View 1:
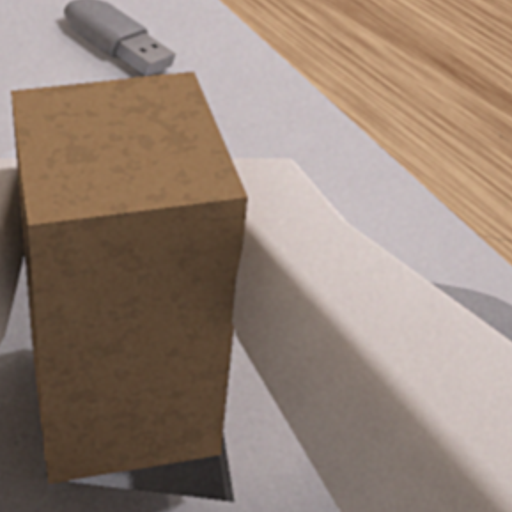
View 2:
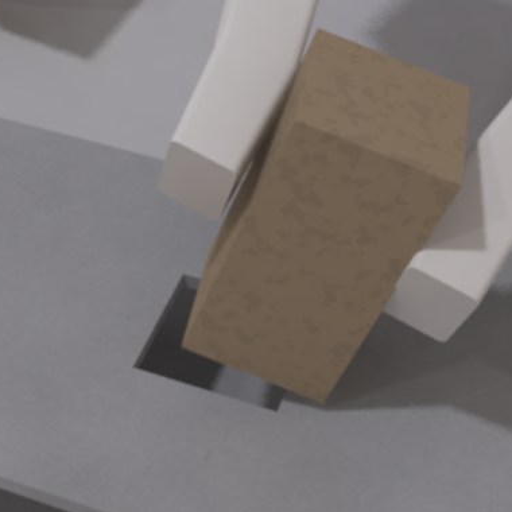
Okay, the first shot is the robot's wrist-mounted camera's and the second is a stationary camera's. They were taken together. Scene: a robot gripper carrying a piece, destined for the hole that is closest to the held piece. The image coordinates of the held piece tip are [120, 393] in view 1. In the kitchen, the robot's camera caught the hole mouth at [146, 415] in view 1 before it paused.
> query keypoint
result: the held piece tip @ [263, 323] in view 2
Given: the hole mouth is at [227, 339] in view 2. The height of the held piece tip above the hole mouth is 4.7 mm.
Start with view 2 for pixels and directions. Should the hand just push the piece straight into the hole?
Not yet. Swing the piece's back end 16° left, pivoting on its tip. Twist it 8° clockwise, as seen from its back end. Move the piece 5 mm left and 1 mm away from the camera. Then slide it straight in.

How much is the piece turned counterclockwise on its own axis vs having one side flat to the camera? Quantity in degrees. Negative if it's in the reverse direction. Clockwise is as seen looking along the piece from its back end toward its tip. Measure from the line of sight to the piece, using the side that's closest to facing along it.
11

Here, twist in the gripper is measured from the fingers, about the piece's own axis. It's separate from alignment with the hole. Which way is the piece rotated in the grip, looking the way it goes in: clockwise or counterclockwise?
counterclockwise
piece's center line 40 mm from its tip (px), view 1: [120, 170]
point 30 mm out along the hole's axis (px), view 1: [214, 262]
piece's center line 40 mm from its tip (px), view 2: [372, 128]
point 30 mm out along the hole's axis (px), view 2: [243, 187]
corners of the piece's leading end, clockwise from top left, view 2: [209, 250], [340, 302], [323, 403], [181, 347]
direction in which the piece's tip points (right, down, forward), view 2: [-0.27, 0.69, 0.67]
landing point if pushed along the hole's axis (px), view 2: [261, 345]
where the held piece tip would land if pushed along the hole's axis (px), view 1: [111, 415]
